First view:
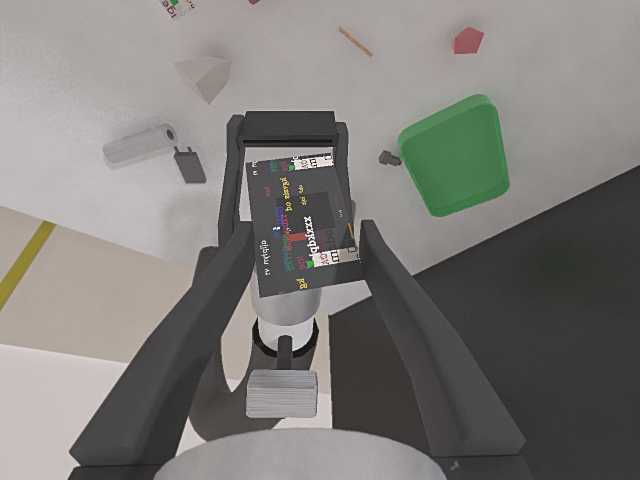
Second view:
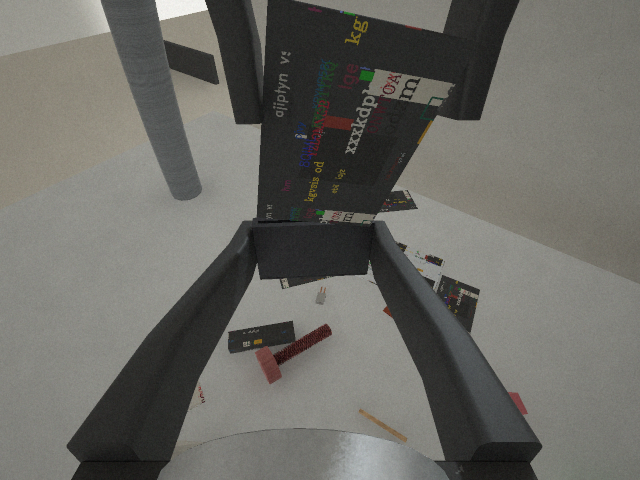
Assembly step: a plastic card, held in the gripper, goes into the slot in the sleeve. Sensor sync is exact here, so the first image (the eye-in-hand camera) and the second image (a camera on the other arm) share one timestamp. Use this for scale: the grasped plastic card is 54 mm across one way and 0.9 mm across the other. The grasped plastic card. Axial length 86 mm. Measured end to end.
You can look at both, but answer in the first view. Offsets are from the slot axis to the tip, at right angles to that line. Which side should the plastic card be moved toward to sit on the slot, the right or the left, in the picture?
left

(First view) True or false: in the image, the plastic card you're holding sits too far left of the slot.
False

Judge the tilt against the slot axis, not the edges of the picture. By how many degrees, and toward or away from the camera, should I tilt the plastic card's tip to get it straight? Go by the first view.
18 degrees, away from the camera.

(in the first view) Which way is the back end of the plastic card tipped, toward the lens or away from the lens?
Away from the lens

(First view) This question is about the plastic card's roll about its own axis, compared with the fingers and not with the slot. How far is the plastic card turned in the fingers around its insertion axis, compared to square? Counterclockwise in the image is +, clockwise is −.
-2°

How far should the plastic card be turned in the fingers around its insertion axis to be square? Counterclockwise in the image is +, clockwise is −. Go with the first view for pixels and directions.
2°

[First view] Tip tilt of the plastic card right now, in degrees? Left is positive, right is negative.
+13°

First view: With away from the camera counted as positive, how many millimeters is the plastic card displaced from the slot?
8.3 mm
